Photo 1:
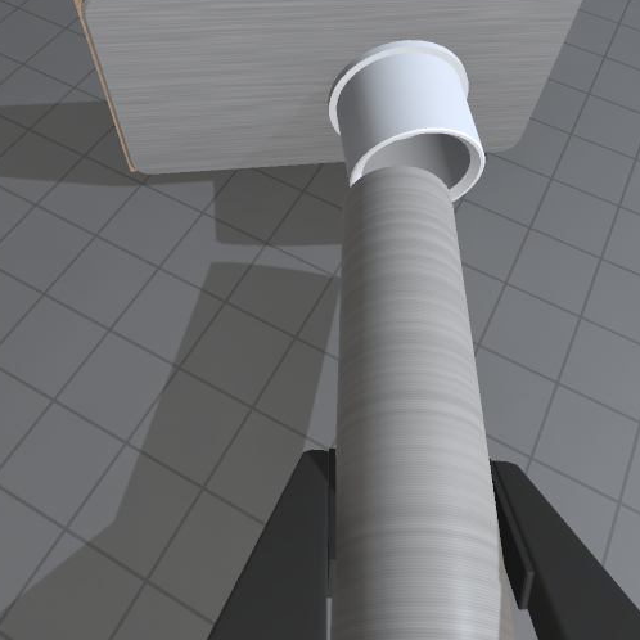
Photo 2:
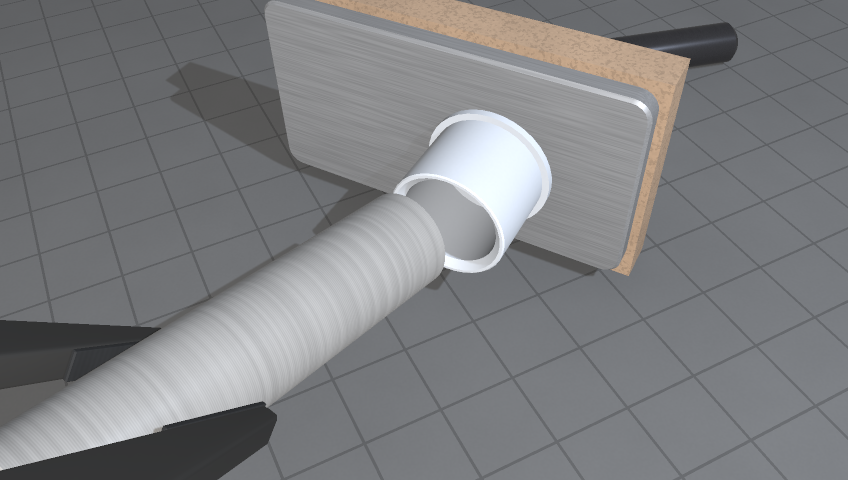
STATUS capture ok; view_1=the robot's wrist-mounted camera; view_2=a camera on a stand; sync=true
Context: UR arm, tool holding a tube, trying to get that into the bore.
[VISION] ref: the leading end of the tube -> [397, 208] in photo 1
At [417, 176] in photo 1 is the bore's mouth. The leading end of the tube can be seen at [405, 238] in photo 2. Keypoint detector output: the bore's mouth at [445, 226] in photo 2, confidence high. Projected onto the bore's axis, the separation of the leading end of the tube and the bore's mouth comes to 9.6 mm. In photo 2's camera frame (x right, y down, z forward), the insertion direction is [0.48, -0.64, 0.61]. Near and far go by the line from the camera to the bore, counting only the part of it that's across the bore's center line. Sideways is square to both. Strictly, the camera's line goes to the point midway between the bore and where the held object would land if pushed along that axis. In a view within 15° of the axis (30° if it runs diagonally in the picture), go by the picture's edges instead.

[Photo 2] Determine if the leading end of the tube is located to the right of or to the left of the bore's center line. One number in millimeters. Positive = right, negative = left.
-6.5
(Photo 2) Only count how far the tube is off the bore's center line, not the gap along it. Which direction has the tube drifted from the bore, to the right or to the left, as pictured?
It has drifted to the left.
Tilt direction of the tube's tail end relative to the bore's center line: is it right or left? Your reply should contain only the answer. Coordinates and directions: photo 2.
left
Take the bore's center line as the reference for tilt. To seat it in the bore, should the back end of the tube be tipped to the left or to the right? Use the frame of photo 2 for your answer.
right
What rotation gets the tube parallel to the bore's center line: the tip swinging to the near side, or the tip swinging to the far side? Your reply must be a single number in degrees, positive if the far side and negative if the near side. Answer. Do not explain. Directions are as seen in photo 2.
-5
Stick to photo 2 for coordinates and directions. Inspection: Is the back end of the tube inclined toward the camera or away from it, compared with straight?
The back end is inclined 5° toward the camera.
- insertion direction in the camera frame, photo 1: [-0.12, -0.85, 0.52]
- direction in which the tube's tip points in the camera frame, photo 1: [0.04, -0.74, 0.67]
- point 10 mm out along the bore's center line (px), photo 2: [428, 250]
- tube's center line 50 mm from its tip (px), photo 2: [264, 335]
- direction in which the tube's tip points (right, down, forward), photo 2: [0.61, -0.43, 0.66]
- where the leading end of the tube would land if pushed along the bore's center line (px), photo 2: [422, 216]
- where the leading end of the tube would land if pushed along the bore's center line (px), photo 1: [390, 177]
